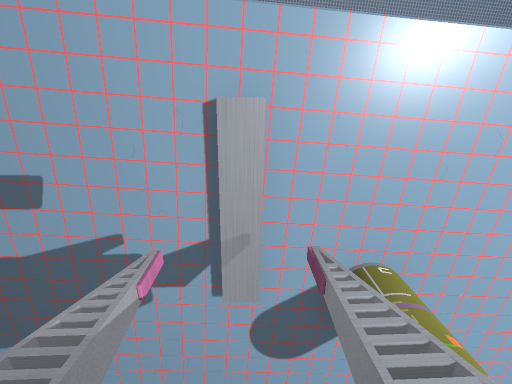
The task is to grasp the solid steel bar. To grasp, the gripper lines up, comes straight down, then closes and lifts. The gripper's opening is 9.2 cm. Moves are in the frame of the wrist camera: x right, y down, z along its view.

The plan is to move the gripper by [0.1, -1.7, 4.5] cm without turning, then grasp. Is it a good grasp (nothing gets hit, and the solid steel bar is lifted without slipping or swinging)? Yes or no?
No

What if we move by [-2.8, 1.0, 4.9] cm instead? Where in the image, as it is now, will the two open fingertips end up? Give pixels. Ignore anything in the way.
[152, 252] and [261, 249]

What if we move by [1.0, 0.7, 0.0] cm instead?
[179, 267] and [323, 263]

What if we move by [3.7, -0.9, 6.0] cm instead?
[231, 227] and [334, 225]

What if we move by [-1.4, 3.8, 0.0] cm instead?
[140, 316] and [284, 311]

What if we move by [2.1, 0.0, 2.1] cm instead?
[204, 248] and [330, 245]

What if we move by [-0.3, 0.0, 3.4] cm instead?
[176, 244] and [294, 241]

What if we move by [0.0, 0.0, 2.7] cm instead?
[176, 246] and [299, 243]

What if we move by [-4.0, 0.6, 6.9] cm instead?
[148, 243] and [248, 240]
